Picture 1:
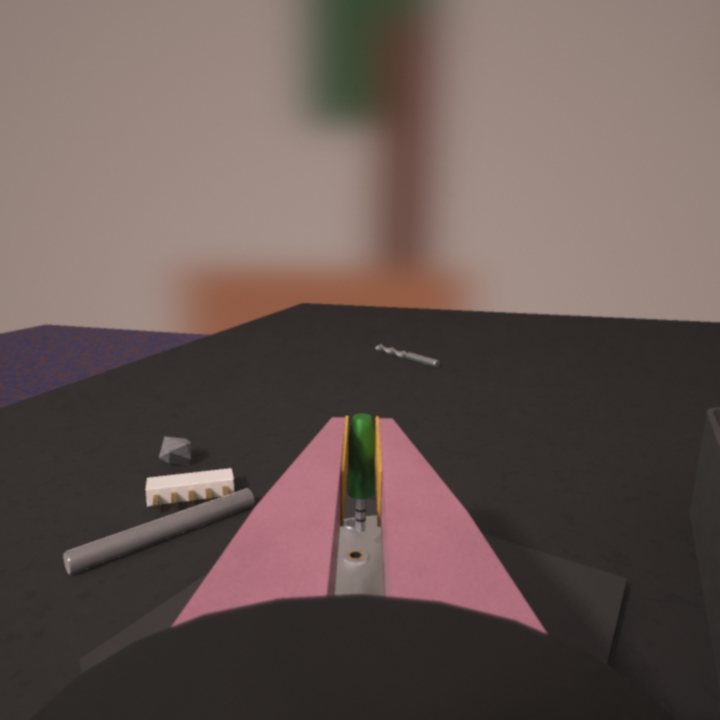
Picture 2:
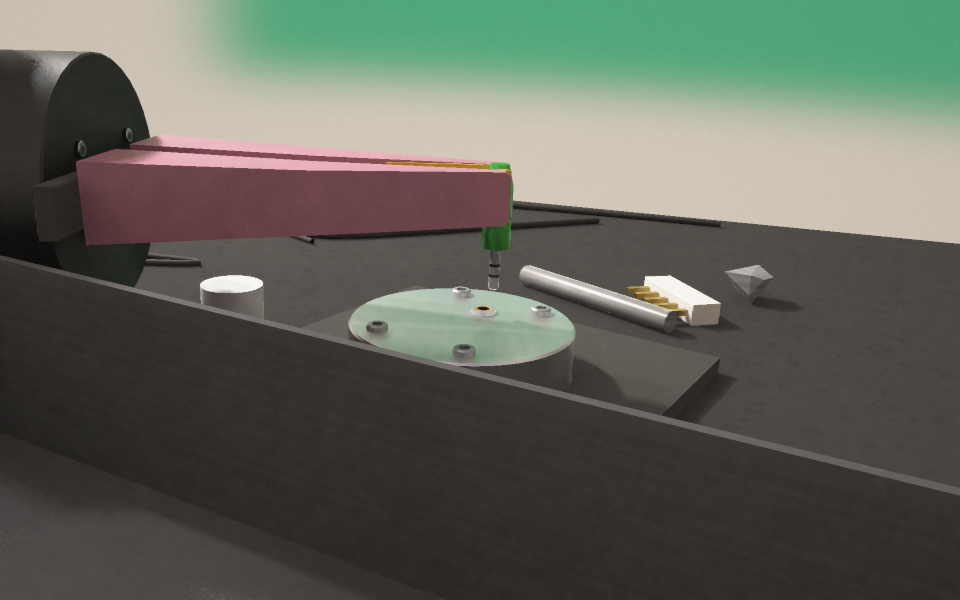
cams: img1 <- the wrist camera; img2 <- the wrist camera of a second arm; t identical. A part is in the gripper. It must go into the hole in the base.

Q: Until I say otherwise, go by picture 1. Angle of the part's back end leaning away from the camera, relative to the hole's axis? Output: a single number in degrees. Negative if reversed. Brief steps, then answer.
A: If it were straight, the part would be seen about 59° from end-on
It's seen about 59° from end-on
Its back end leans 59 - 59 = 0°
Final answer: 0

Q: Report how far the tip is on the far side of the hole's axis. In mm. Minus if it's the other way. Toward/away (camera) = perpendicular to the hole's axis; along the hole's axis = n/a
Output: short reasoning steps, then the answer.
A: Picture 1: tip at (360, 530), hole at (355, 555)
Picture 2: tip at (493, 288), hole at (483, 308)
Let g be the gap along the axis, d the offset away from picture 1's camera, and s the offset to the right in picture 1
s ≈ 1.5 mm
In picture 1 it looks 7.8 mm out along the axis: 0.84 g + 0.54 d = 7.8
In picture 2 it looks 2.9 mm across the axis (right is positive): 1.0 d + 0.02 s = 2.9
Solving: g = 7.4 mm, d = 2.9 mm
Final answer: 2.9
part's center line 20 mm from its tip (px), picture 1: (361, 476)
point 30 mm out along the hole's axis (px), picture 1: (356, 472)
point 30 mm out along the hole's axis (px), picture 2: (488, 219)
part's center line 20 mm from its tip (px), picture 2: (496, 229)
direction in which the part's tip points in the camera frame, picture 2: [-0.05, 0.95, 0.30]
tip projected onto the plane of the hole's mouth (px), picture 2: (492, 310)
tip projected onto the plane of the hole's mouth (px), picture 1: (360, 550)

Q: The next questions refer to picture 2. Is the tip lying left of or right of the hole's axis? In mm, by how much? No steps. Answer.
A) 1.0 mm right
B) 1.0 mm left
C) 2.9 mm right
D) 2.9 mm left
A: C

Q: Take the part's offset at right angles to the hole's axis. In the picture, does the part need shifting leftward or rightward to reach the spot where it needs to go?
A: It needs shifting leftward.
